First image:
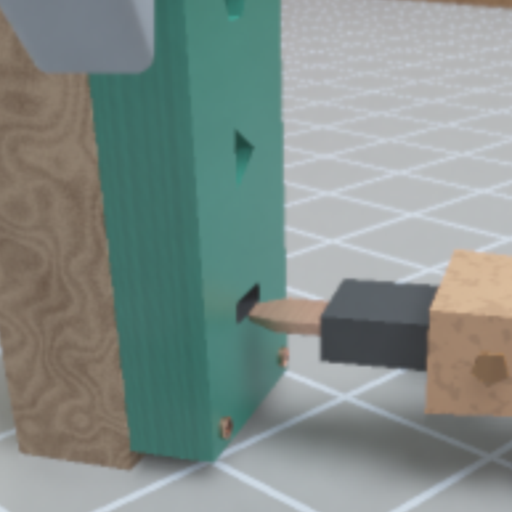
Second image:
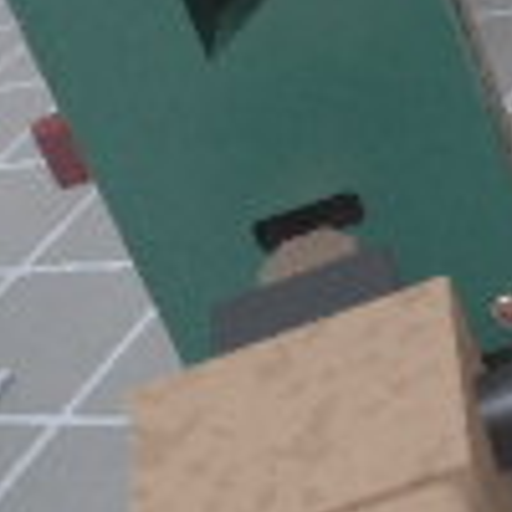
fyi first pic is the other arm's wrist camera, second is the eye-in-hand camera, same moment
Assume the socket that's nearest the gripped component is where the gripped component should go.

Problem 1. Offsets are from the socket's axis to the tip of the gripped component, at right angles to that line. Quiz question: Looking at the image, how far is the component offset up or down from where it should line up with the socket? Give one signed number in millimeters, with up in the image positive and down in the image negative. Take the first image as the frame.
-2 mm

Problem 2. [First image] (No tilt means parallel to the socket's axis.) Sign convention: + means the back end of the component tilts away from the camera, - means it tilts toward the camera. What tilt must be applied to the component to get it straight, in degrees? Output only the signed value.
-3

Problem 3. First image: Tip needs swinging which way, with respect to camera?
Away from the camera.
